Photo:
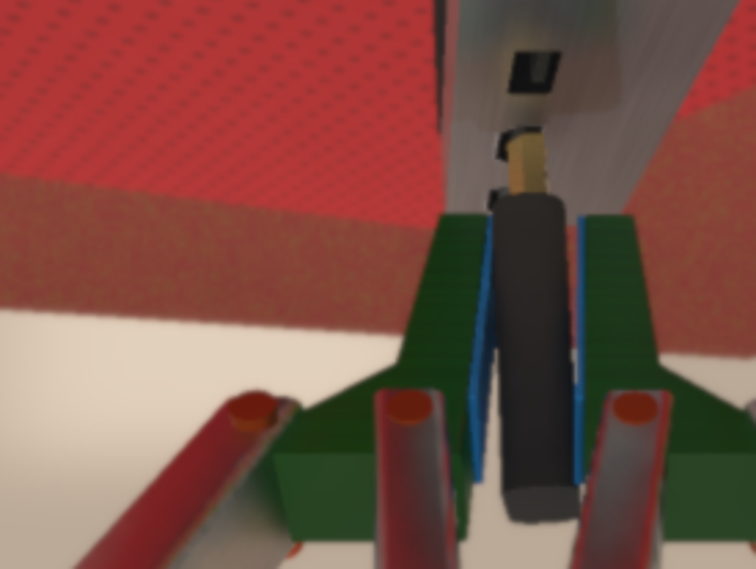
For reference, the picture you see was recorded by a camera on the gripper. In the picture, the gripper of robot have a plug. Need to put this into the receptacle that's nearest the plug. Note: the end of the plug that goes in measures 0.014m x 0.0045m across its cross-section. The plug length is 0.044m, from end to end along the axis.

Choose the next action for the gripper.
Tilt the plug's tail end 10 deg to the far side, pivoting on its tip. Twist it 7 deg clockwise, as seen from its tail end. Move the plug 1.3 mm left and 3.3 mm to the far side. Then slide it straight in.

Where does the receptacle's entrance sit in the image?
(517,145)

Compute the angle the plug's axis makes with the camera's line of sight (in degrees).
62 deg

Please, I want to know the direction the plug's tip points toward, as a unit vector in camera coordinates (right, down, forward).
[-0.07, -0.94, 0.33]

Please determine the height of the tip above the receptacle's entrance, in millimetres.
3.0 mm

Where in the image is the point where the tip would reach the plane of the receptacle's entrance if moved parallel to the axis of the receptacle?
(526,137)
